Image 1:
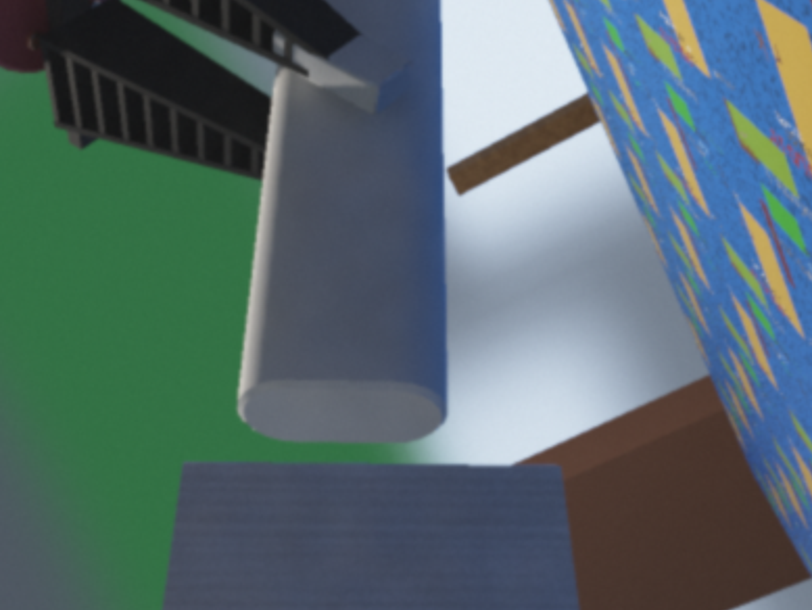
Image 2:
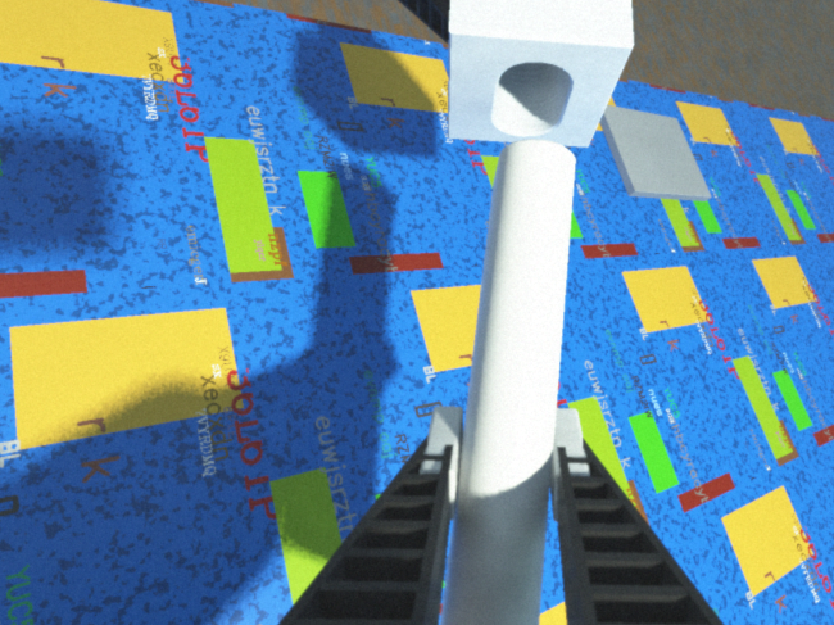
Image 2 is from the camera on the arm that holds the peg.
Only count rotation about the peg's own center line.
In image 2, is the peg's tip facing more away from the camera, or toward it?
Away

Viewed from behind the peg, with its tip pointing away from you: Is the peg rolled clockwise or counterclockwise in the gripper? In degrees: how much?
6 degrees clockwise

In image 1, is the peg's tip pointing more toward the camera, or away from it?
Toward

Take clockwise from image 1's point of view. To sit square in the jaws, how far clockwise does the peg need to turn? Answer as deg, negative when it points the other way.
6
